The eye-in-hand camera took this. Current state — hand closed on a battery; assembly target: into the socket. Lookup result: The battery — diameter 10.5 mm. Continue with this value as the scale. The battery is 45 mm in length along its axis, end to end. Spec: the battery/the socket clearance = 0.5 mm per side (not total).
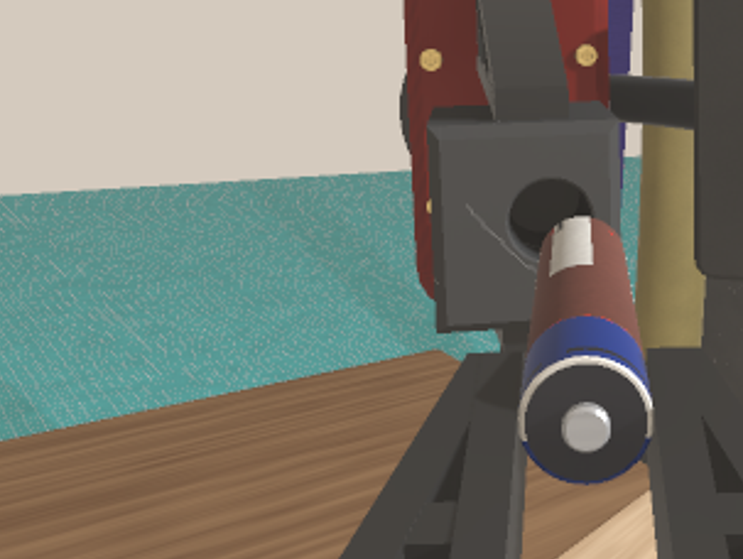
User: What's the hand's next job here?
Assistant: Tilt the battery's tail end 6 deg to the right, pivoting on its tip. Shift the battery 2.3 mm to the left and 2.2 mm nearer to the camera. Then push it straight in.
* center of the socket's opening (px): (550, 221)
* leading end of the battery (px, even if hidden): (582, 257)
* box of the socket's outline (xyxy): [508, 180, 591, 261]
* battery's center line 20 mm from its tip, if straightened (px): (604, 313)
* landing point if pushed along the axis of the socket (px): (571, 229)
